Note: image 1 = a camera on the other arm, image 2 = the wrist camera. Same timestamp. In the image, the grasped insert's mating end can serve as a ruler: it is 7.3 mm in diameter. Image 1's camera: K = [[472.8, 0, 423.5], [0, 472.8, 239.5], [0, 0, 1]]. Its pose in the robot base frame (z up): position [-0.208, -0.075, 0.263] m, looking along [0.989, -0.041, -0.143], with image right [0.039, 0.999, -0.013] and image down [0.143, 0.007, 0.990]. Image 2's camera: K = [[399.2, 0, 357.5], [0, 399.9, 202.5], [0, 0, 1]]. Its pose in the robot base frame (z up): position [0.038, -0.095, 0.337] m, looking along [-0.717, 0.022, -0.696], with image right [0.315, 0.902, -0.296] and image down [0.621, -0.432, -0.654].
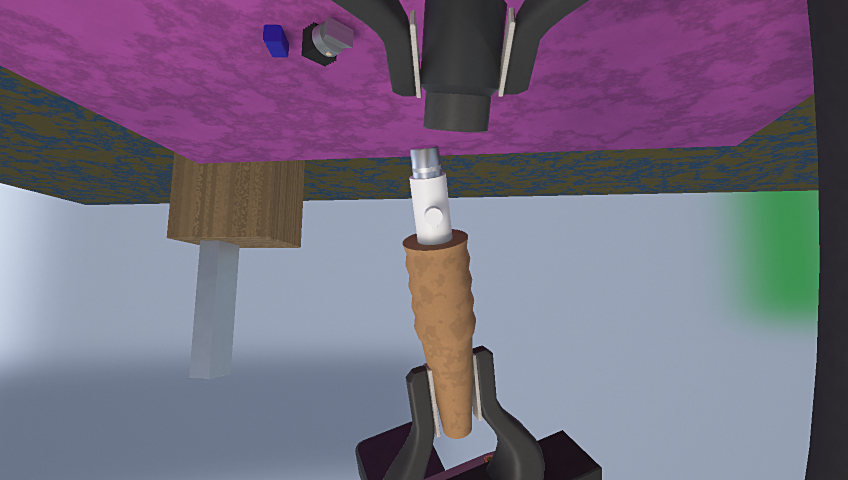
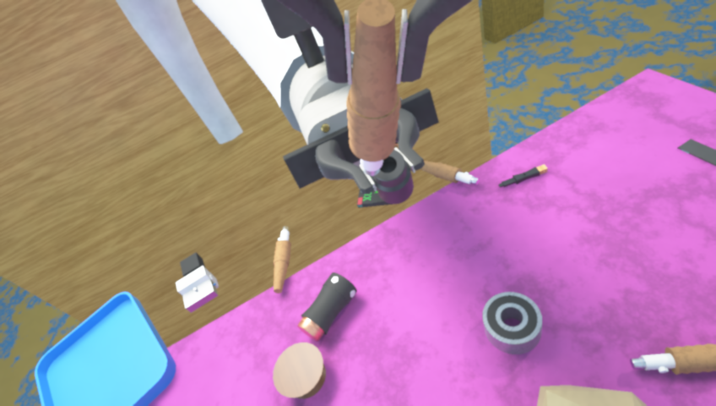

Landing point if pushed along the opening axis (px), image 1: (425,127)
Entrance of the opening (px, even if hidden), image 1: (455,129)
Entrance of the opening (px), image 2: (387,164)
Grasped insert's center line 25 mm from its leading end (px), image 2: (372,140)
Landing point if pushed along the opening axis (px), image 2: (373,172)
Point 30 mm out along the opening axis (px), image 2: (376,132)
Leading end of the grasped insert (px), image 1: (424,146)
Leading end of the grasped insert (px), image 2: (371,168)
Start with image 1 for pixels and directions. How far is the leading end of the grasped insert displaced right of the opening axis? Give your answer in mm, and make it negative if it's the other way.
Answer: -7.4
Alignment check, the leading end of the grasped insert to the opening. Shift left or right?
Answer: Right
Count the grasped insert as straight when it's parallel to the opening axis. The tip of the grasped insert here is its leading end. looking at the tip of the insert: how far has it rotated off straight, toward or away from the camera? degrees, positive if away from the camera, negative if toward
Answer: -2.8°
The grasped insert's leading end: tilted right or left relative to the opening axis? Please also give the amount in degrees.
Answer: 10.5 degrees left
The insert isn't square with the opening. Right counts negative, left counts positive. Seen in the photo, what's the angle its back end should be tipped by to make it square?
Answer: 10.5°
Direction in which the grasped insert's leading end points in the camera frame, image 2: [0.02, 0.35, 0.94]
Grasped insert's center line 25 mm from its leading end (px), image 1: (435,241)
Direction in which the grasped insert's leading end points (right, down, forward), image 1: [-0.12, -0.94, -0.31]
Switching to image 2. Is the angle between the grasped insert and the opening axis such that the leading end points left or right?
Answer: Left
